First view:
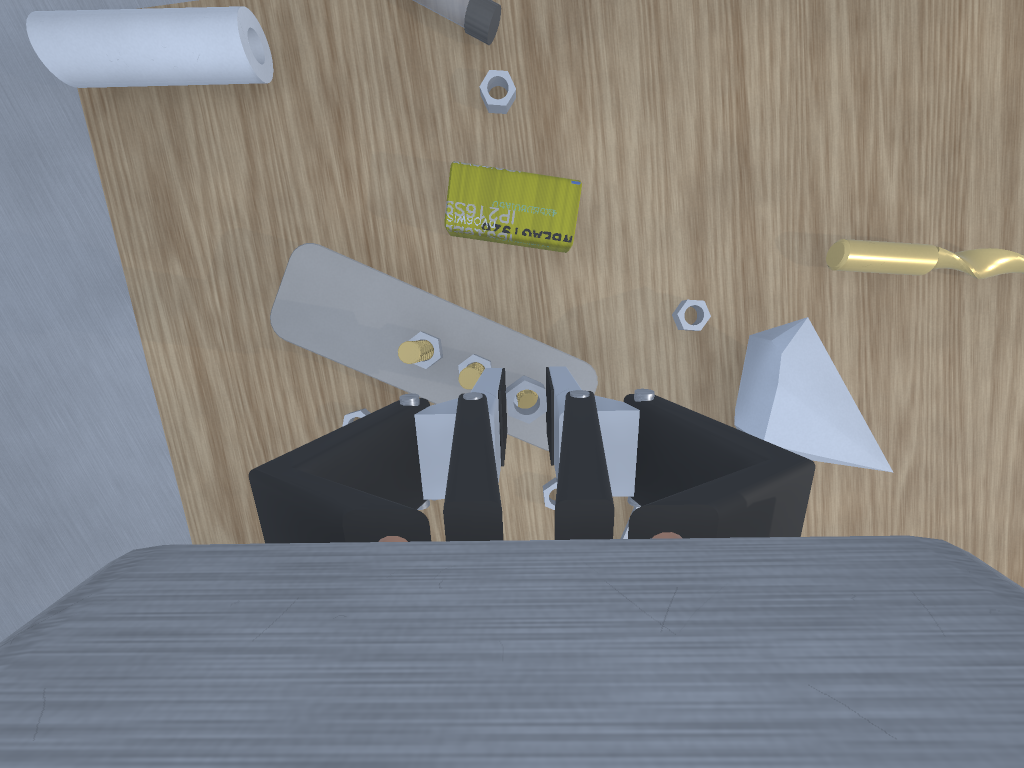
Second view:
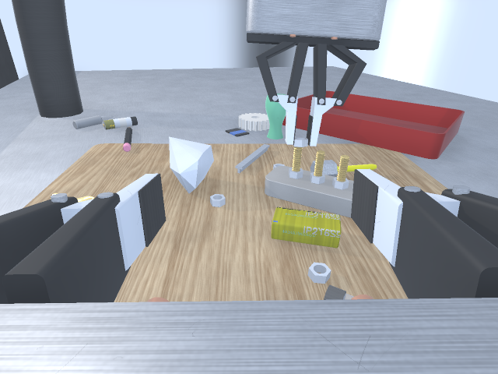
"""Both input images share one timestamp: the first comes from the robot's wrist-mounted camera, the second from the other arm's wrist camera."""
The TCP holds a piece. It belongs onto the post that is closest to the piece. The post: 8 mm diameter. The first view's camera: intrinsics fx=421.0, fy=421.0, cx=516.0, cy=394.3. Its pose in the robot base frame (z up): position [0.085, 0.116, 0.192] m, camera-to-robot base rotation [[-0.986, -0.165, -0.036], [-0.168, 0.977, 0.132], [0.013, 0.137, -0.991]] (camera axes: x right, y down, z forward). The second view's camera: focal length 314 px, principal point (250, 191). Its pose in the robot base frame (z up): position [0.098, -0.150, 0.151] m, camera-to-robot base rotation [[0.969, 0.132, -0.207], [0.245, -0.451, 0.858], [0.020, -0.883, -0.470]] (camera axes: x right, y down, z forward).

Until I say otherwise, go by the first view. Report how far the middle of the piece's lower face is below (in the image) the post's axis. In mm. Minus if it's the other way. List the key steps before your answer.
Leading end at (525, 396), post at (529, 404)
Gap along the axis ≈ 2.9 mm
Pushed straight on, it lands at (525, 395)
Its miss has a component of 8.9 px toward the top of the picture
Scale that way ≈ 2.86 px/mm
Offset = 8.9 / 2.86 = 3.1 mm
Answer: -3.1
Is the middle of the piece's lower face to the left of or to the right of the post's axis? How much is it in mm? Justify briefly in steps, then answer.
Leading end at (525, 396), post at (529, 404)
Gap along the axis ≈ 2.9 mm
Pushed straight on, it lands at (525, 395)
Its miss has a component of 4.3 px to the left
Scale that way ≈ 2.89 px/mm
Offset = 4.3 / 2.89 = 1.5 mm
Answer: 1.5 mm left
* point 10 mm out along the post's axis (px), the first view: (530, 409)
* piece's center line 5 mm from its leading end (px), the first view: (526, 400)
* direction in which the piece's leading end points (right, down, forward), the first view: [-0.06, -0.28, 0.96]
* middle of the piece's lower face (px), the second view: (300, 145)
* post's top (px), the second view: (298, 147)
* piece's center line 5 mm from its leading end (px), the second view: (300, 140)
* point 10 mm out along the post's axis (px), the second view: (299, 137)
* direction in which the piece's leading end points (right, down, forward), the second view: [0.01, 0.94, 0.34]
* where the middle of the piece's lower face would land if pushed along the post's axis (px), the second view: (299, 148)
